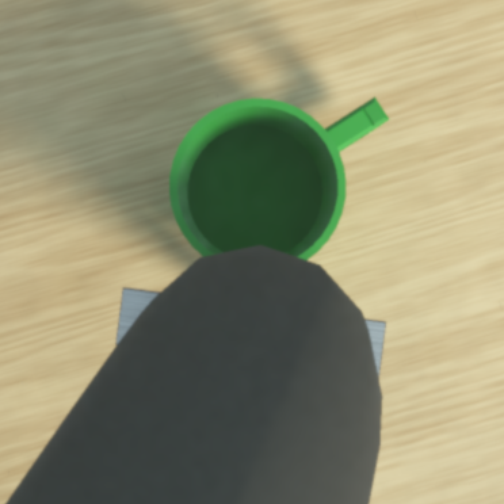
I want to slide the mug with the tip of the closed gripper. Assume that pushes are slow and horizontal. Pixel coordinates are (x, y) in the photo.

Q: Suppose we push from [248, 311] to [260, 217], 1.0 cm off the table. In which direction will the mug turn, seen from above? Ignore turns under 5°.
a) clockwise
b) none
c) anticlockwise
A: b
